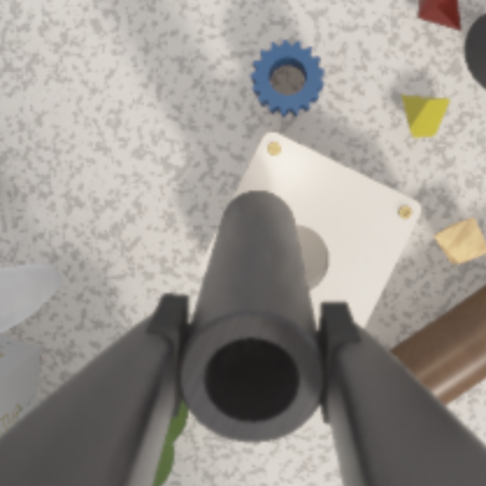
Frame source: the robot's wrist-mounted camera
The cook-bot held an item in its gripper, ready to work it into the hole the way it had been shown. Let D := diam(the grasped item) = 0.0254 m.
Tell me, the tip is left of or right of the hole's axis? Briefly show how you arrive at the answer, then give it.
Tip at (258, 226), hole at (293, 259)
Gap along the axis ≈ 14.3 mm
Pushed straight in, it lands at (259, 223)
Its miss has a component of 33.8 px left
Scale that way ≈ 2.79 px/mm
Offset = 33.8 / 2.79 = 12.1 mm
Answer: Left

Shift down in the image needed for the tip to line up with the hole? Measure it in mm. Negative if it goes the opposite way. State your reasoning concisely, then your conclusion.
Tip at (258, 226), hole at (293, 259)
Gap along the axis ≈ 14.3 mm
Pushed straight in, it lands at (259, 223)
Its miss has a component of 36.4 px up in the image
Scale that way ≈ 2.75 px/mm
Offset = 36.4 / 2.75 = 13.2 mm
Answer: 13.2

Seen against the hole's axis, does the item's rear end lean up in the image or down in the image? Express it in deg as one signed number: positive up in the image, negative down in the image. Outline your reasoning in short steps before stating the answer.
Tip at (258, 226)
50 mm back along its center line: (256, 266)
If it were straight, that would be at (250, 243)
The difference has a component of 23.2 px down in the image
At about 3.66 px/mm, that's 23.2 / 3.66 = 6.3 mm
Its rear end leans asin(6.3 / 50) = 7° that way, so its tip points up in the image
Answer: -7
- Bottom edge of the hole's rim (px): (293, 294)
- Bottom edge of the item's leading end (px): (258, 262)
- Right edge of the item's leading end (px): (295, 226)
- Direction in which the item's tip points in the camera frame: [-0.05, -0.03, 1.00]
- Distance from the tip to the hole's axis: 17.9 mm
